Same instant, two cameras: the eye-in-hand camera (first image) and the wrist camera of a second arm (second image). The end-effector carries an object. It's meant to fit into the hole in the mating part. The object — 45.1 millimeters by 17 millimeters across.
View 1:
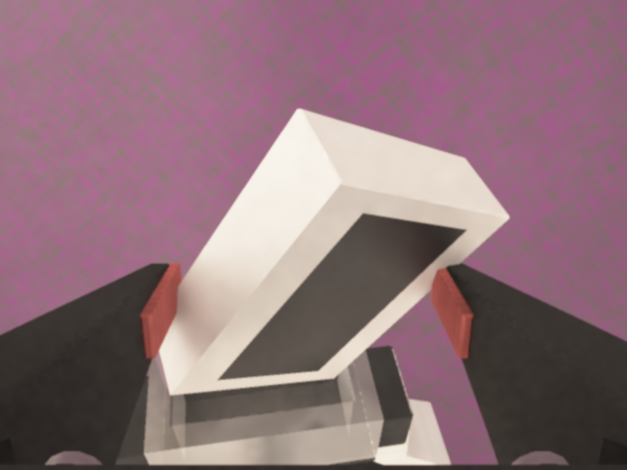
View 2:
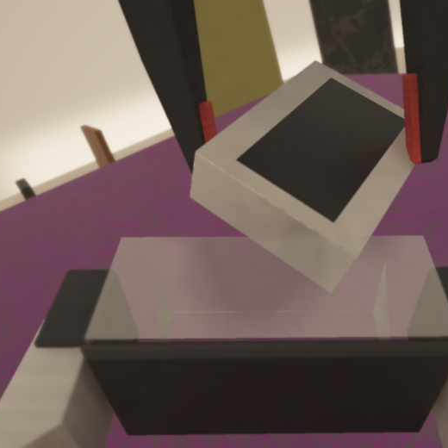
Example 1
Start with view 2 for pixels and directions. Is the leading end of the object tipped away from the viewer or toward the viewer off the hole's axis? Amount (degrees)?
1° away
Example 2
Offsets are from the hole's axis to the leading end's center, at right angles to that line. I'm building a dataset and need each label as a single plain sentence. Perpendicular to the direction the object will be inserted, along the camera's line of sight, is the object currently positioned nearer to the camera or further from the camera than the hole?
It is positioned nearer to the camera.
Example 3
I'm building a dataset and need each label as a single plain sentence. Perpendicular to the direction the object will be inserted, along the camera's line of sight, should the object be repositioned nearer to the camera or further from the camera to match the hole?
It should be repositioned further from the camera.
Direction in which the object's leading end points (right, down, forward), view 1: [-0.53, 0.65, 0.55]
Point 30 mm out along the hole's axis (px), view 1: [253, 310]
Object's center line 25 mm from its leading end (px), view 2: [312, 171]
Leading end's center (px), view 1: [249, 354]
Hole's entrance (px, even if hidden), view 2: [273, 285]
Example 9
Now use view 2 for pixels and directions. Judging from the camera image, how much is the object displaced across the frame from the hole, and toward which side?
2.1 mm toward the left
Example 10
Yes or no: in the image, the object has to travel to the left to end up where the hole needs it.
No
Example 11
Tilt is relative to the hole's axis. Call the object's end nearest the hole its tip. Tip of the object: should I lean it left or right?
Right.
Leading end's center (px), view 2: [264, 224]
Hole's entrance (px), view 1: [261, 380]
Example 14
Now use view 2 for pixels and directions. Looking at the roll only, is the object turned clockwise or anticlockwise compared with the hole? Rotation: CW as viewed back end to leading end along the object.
Anticlockwise
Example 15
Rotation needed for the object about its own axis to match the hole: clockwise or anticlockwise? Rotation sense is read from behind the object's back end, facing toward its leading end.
Clockwise
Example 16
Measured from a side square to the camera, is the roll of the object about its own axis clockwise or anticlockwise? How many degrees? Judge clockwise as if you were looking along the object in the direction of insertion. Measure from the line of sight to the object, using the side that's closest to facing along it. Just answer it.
14° clockwise
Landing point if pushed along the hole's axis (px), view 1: [253, 389]
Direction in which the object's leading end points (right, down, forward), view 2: [-0.52, 0.56, -0.64]
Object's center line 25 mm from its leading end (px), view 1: [304, 291]
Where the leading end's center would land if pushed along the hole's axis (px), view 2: [263, 278]
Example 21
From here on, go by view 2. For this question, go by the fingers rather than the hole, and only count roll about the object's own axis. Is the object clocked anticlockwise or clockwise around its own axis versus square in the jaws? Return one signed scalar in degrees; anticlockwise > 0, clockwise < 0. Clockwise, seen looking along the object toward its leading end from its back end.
25
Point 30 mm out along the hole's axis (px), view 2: [272, 196]
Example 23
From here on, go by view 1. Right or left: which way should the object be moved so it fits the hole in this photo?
right
